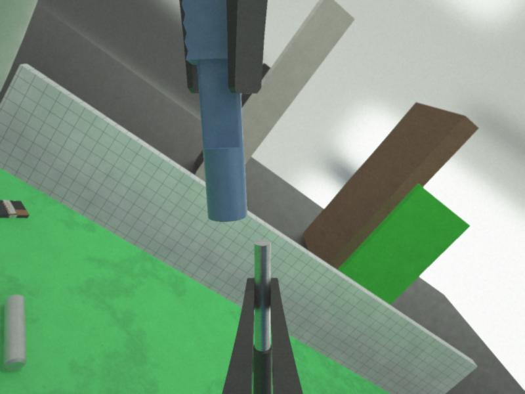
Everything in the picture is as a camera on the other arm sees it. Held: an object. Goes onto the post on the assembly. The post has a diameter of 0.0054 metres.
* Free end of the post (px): (262, 242)
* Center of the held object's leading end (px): (227, 216)
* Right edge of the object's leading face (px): (247, 215)
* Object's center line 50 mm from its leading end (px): (216, 26)
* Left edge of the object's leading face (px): (208, 217)
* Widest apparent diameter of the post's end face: 17 px
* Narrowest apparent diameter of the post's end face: 6 px
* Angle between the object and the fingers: 4°
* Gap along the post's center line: 12.3 mm
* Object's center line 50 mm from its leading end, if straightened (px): (223, 24)
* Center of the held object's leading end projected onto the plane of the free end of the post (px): (228, 257)

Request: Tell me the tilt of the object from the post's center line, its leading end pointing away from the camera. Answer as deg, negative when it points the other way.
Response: -2

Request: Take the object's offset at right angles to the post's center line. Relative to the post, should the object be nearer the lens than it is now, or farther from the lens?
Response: Farther

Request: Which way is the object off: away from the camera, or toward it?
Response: toward

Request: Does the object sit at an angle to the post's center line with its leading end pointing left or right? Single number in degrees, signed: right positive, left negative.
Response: +2
